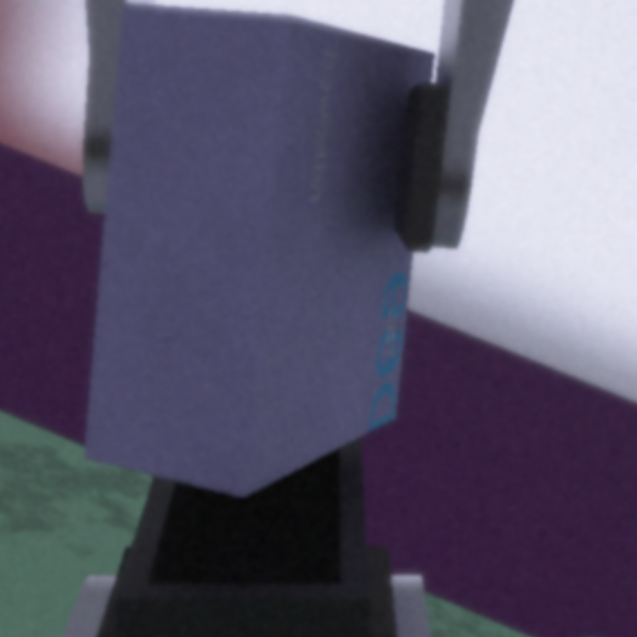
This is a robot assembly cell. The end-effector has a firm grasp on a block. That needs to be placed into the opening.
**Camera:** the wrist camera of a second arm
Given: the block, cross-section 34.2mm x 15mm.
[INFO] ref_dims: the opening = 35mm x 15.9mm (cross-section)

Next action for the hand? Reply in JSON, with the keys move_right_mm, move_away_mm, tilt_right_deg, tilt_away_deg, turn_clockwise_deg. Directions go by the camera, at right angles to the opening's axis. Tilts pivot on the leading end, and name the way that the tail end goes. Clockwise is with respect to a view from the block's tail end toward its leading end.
{"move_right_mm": -0.1, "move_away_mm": 0.2, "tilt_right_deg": -6, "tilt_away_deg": -8, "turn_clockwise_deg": -24}
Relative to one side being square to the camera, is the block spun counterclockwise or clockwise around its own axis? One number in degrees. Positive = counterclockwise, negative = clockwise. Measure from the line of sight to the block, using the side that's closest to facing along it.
-25
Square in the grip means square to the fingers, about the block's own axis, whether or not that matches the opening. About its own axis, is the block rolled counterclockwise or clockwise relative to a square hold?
clockwise
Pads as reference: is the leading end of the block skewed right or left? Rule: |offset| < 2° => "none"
none
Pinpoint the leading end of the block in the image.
[256, 436]
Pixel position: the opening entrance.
[256, 490]
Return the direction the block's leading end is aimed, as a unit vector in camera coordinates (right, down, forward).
[-0.10, 0.99, 0.10]
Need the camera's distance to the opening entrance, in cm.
12.2 cm
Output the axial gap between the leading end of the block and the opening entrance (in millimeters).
6
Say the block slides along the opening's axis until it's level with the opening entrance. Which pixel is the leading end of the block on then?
[257, 491]
